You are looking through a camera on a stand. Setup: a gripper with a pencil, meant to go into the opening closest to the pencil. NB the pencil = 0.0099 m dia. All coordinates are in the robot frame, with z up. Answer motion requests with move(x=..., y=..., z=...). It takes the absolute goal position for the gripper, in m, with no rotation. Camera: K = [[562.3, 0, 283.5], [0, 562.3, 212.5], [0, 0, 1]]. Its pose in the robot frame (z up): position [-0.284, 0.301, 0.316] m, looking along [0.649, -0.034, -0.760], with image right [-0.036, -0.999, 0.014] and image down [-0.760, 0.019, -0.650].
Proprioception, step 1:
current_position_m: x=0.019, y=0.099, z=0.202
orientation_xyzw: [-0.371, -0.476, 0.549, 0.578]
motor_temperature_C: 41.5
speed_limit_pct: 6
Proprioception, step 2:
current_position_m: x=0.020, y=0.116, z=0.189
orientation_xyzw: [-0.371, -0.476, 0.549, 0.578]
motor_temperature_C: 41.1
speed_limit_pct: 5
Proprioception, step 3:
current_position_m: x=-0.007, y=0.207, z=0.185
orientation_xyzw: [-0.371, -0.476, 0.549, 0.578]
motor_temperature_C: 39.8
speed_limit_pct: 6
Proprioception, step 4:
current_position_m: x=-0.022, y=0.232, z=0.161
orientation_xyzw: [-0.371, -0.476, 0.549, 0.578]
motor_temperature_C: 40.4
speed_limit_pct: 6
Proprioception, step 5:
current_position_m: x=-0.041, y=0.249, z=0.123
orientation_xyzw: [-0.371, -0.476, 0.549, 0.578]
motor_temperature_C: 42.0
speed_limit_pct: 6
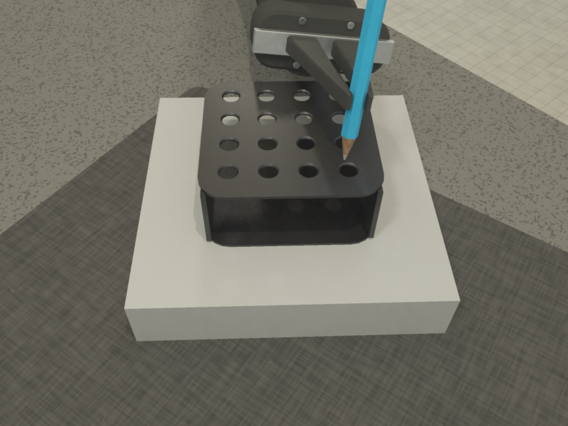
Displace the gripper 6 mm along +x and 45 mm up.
move(x=-0.035, y=0.249, z=0.168)
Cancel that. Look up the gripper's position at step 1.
x=0.019, y=0.099, z=0.202
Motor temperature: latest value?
42.0 C
